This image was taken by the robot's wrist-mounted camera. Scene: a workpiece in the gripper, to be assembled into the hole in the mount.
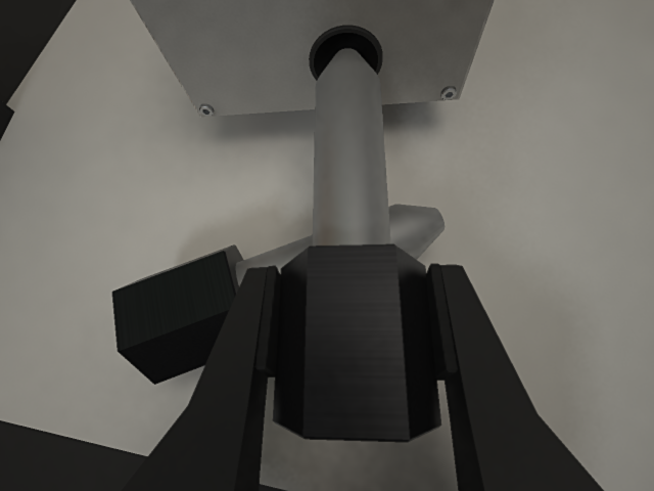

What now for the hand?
Swing the workpiece's tail end 3° to the near side, pivoting on its tip. Shift the workpiece 0.47 cm to the far side. Then guide it straight in.
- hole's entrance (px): [345, 63]
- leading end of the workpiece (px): [347, 60]
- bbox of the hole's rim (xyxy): [313, 32, 378, 89]
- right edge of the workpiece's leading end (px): [360, 59]
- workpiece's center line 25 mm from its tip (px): [348, 124]
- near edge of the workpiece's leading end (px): [346, 48]
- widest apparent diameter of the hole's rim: 65 px
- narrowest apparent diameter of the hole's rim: 57 px
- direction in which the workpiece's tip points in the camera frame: [0.01, -0.94, 0.34]
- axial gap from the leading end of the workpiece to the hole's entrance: 0.43 cm
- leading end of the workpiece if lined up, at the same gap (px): [345, 73]
